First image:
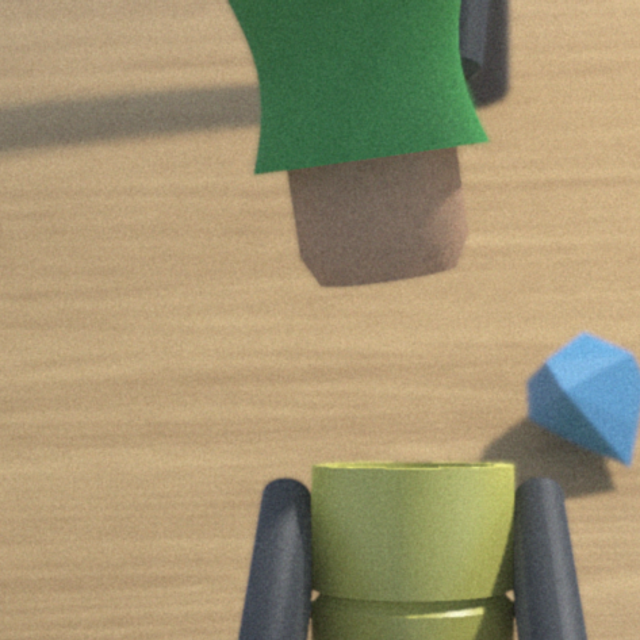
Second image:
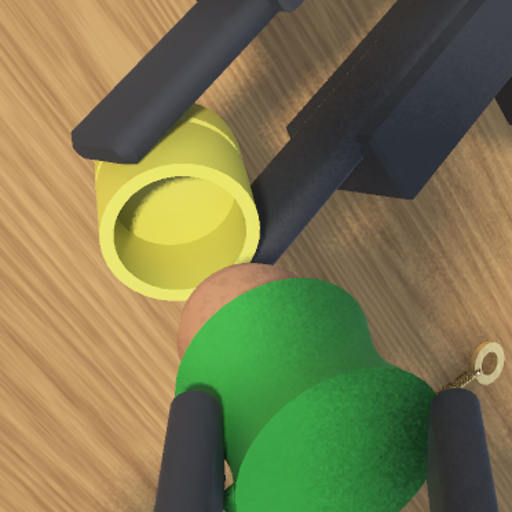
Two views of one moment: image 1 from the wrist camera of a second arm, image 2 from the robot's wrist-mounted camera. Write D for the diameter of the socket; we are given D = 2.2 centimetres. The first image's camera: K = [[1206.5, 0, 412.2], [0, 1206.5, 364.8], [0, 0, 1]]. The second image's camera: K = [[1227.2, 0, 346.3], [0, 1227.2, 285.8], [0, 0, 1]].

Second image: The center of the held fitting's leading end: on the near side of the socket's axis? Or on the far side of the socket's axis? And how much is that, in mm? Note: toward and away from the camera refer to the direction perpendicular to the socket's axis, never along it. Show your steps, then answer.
The second image: tip at (235, 313), socket at (180, 234)
The first image: tip at (388, 275), socket at (412, 464)
Let g be the gap along the axis, d the offset away from the second image's camera, and s the offset to the right in the second image
s ≈ 6.1 mm
In the second image it looks 13.1 mm out along the axis: 0.52 g + 0.85 d - 0.02 s = 13.1
In the first image it looks 24.1 mm out along the axis: 1.0 g + 0.01 d - 0.03 s = 24.1
Solving: g = 24.3 mm, d = 0.7 mm
=> far side, 0.7 mm

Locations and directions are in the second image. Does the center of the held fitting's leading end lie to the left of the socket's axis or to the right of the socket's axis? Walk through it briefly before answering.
Tip at (235, 313), socket at (180, 234)
Gap along the axis ≈ 24.3 mm
Pushed straight in, it lands at (217, 231)
Its miss has a component of 37.0 px right
Scale that way ≈ 6.05 px/mm
Offset = 37.0 / 6.05 = 6.1 mm
=> right

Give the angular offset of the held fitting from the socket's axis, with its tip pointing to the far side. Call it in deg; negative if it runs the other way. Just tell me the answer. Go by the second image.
-2
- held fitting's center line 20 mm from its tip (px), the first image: (365, 116)
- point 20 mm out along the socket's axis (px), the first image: (412, 312)
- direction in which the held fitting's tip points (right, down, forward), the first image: [0.14, 0.98, 0.17]
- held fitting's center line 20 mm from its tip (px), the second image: (290, 389)
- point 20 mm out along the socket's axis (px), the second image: (192, 301)
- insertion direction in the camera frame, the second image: [-0.20, -0.55, 0.81]
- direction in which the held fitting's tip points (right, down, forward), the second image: [-0.44, -0.51, 0.73]
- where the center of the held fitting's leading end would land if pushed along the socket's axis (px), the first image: (388, 466)
